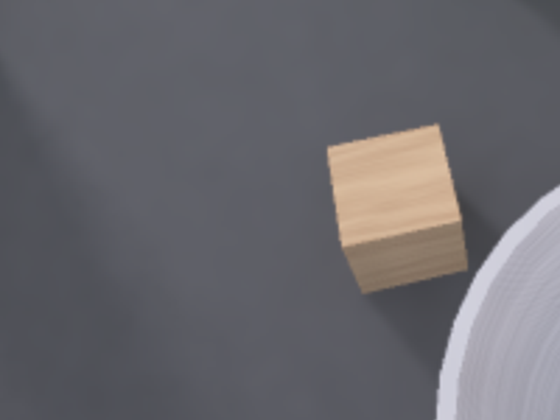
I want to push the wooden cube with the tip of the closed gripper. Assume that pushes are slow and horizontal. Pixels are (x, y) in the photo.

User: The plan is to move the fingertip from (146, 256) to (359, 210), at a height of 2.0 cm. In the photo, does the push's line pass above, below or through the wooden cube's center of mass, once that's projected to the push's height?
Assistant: Through it

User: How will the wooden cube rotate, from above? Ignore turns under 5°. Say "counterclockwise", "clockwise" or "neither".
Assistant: neither
